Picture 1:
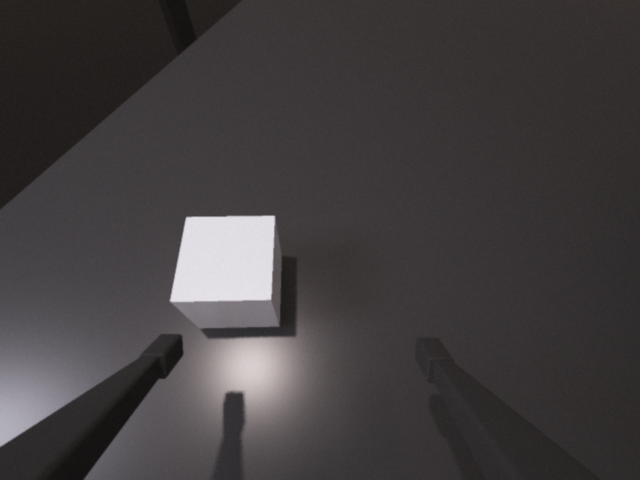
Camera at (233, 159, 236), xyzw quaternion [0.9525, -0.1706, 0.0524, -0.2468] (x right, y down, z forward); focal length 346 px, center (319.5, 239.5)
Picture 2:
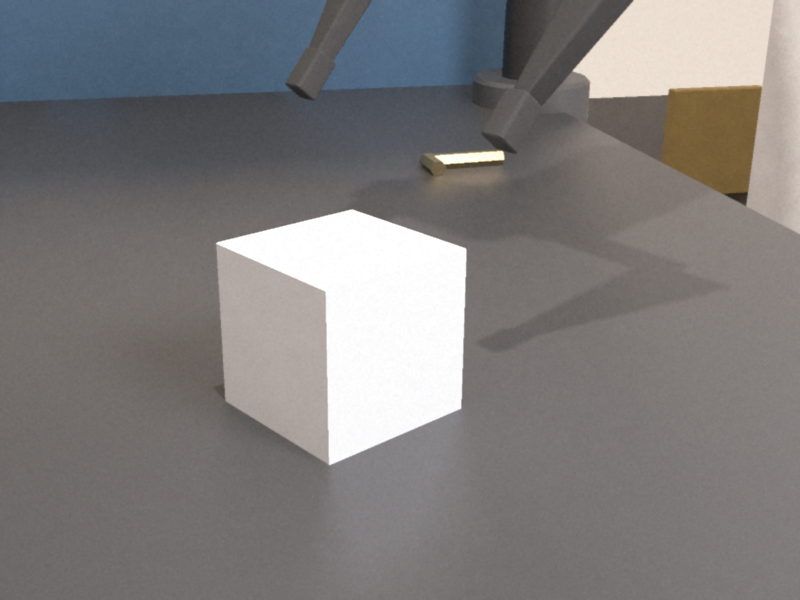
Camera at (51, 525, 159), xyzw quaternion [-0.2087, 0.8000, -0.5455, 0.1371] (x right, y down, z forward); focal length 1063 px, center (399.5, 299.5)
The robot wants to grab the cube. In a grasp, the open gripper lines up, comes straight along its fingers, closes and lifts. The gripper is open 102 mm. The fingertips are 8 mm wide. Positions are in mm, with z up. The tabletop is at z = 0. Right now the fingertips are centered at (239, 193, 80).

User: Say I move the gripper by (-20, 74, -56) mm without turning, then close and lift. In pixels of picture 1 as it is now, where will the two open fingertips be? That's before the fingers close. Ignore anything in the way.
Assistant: (160, 267) and (314, 270)

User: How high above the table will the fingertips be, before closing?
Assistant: 25 mm

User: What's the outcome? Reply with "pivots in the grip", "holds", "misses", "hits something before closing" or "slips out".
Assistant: holds

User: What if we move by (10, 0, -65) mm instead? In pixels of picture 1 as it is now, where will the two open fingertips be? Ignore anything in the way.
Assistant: (234, 363) and (402, 365)

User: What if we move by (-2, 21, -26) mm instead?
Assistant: (189, 319) and (381, 322)

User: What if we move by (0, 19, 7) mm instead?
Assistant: (171, 300) and (398, 304)
